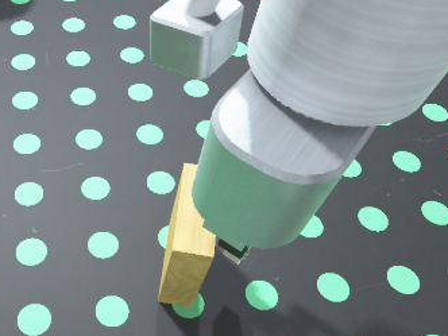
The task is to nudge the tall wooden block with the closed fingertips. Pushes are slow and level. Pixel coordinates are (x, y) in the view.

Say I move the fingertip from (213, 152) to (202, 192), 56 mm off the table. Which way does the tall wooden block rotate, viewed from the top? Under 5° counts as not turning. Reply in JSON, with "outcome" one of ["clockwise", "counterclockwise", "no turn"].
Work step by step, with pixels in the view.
In the view, it goes mostly down.
The center of mass is at (187, 238). Projected to the push's height, it's at (192, 223).
The push's line passes through the center of mass.
Pushing down, through the center of mass, slides it with almost no turn.
Answer: {"outcome": "no turn"}
